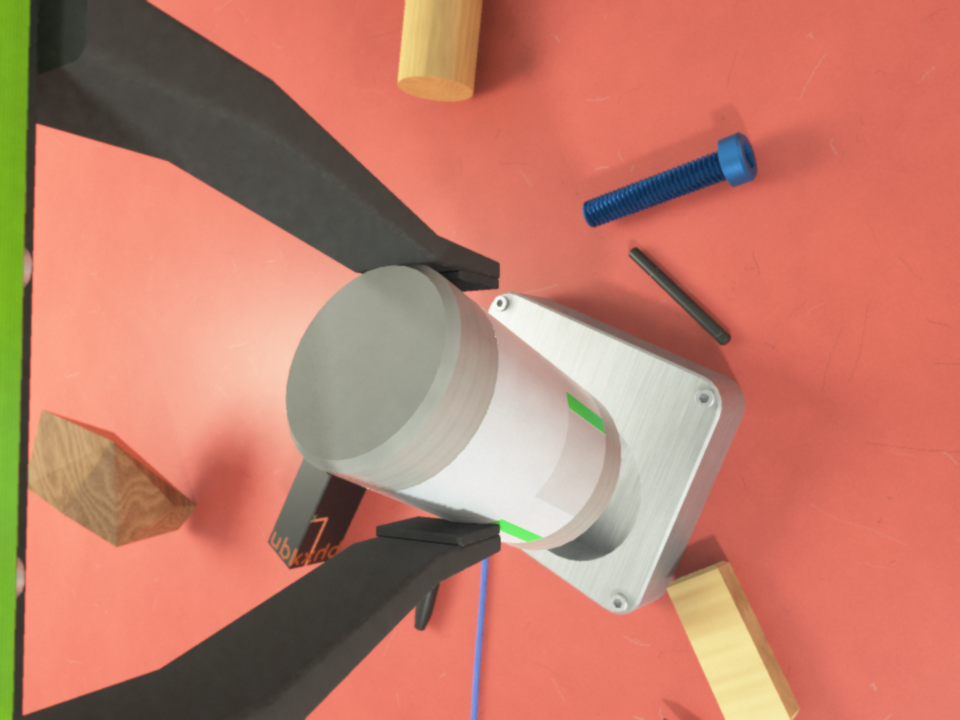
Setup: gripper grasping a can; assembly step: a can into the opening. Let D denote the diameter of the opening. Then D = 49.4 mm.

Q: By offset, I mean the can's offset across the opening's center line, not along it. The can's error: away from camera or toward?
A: Toward the camera.
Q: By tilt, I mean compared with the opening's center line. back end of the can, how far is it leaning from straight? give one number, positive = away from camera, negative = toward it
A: -5.9°
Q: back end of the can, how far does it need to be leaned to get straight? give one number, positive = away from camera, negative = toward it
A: +5.9°
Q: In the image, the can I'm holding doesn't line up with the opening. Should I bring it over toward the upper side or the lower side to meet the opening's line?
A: lower
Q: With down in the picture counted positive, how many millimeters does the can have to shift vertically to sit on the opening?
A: 7 mm
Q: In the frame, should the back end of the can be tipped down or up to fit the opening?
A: down
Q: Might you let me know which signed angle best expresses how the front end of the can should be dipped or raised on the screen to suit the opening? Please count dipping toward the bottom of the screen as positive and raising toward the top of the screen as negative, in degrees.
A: -20.2°
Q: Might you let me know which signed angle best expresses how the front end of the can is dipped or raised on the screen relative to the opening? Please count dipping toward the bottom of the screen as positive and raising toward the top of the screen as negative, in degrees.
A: +20.2°
